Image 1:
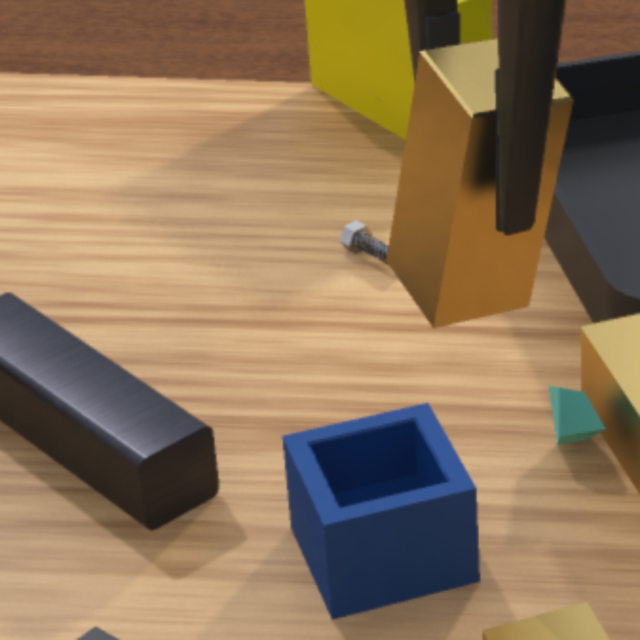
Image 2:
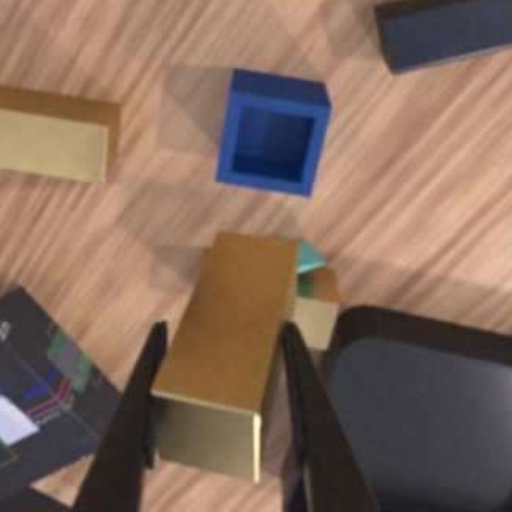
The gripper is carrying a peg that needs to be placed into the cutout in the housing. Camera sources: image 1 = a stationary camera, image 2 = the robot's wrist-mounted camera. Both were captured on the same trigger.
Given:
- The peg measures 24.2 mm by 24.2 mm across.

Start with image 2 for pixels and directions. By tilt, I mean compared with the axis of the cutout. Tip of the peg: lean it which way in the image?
Left

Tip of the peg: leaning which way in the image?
Right

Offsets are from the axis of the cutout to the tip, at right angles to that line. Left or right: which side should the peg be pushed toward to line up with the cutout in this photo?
right

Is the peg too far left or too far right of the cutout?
left

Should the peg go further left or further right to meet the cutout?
right

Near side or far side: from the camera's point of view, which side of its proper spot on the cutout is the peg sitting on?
Far side

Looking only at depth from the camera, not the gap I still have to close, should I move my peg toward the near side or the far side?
Toward the near side.

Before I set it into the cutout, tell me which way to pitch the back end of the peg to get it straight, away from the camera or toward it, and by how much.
Toward the camera by 5.8°

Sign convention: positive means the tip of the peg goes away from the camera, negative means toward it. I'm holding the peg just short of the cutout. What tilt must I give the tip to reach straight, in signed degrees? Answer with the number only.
5.8

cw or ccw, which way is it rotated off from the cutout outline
ccw
